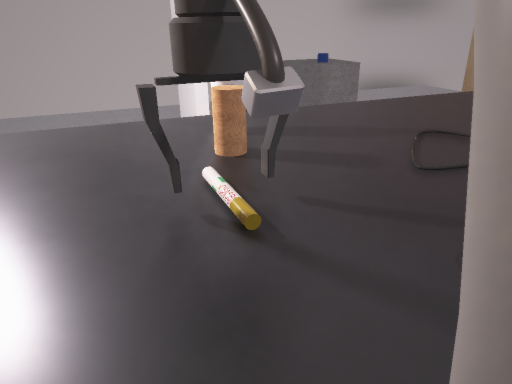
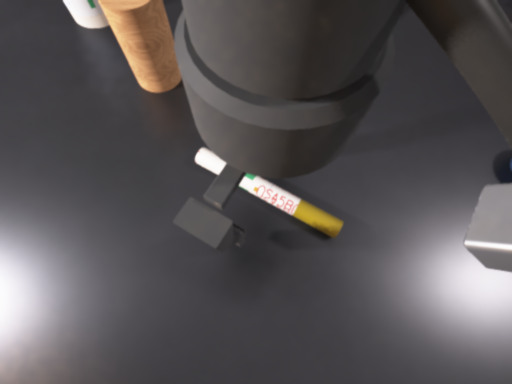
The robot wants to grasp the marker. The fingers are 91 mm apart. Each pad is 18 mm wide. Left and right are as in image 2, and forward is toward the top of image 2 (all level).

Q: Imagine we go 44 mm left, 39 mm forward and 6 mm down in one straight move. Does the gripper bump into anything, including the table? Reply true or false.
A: false
